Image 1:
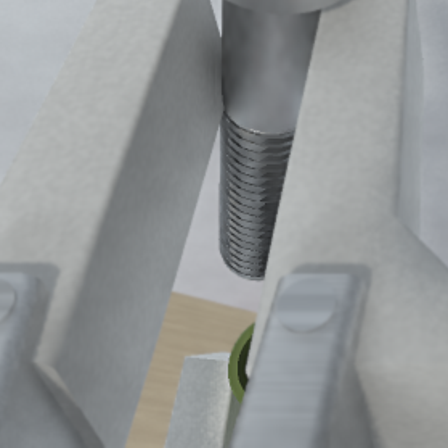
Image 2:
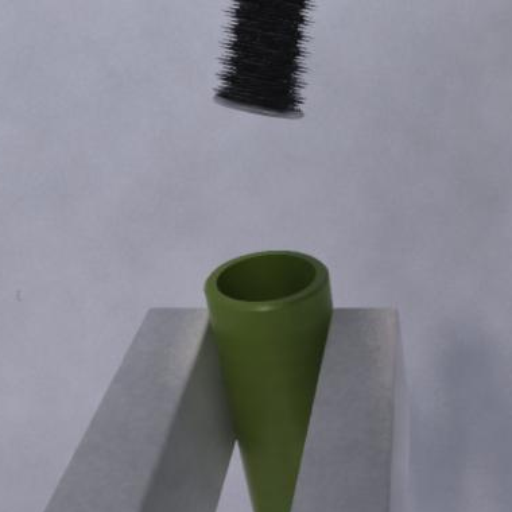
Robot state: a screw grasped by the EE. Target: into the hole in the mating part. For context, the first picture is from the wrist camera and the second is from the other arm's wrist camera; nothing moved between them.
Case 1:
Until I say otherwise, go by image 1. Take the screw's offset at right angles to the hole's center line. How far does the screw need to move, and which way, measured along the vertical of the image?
14.6 mm toward the bottom
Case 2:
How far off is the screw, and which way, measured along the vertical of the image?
14.6 mm toward the top
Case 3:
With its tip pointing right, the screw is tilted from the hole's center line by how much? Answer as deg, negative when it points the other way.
-13
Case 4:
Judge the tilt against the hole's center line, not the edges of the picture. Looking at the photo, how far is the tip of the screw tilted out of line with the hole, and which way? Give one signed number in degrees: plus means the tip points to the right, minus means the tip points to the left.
-13°
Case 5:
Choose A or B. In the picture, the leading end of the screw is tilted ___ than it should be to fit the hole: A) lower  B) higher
A
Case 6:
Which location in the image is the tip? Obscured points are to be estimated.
[260, 246]
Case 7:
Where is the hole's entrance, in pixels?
[277, 363]
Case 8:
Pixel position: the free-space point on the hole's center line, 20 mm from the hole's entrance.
[245, 344]
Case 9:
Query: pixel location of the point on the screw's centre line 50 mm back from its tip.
[274, 36]
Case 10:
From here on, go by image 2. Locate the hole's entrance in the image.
[266, 277]
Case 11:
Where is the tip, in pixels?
[258, 110]
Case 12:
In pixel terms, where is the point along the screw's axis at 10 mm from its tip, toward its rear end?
[267, 30]
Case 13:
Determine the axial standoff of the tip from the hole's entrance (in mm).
16.7 mm
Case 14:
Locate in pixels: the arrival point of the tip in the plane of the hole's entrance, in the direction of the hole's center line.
[277, 227]
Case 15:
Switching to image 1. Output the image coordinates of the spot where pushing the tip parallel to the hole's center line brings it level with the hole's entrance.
[285, 270]
